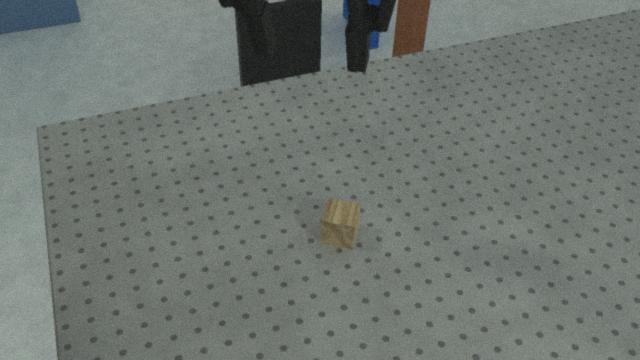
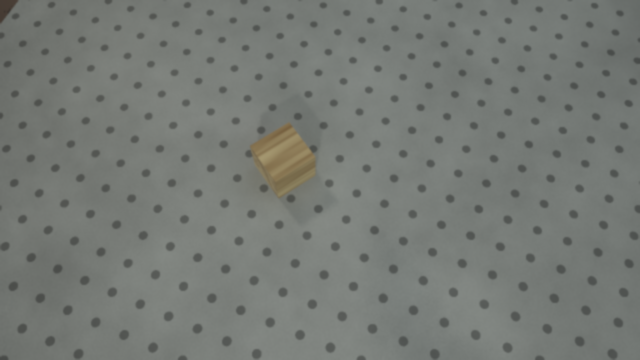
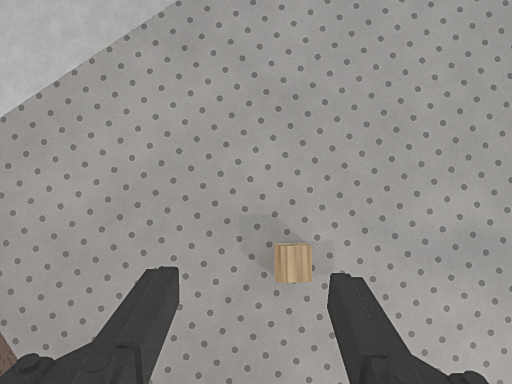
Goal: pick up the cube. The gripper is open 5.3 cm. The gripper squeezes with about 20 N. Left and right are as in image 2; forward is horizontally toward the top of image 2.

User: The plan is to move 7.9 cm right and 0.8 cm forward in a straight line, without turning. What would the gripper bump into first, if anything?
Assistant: Nothing
